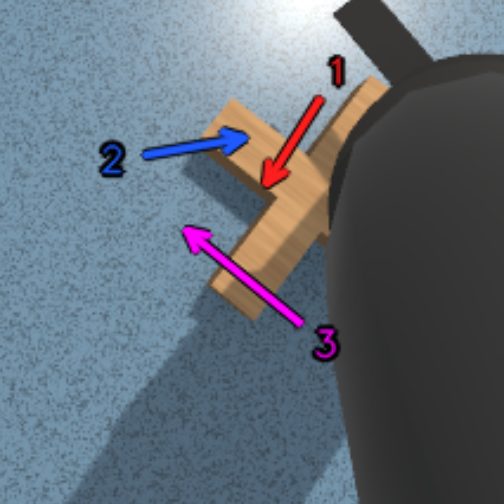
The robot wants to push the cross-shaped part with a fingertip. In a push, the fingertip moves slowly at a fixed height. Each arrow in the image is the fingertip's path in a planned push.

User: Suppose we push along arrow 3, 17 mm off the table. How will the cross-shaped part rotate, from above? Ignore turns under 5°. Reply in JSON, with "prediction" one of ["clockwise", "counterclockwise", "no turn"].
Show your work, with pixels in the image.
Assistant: The push goes from (299, 322) to (187, 230).
In the image, it goes mostly left.
The center of mass is at (307, 196).
The push's line passes below the center of mass.
Pushing left, below the center of mass, turns it clockwise.
Answer: {"prediction": "clockwise"}
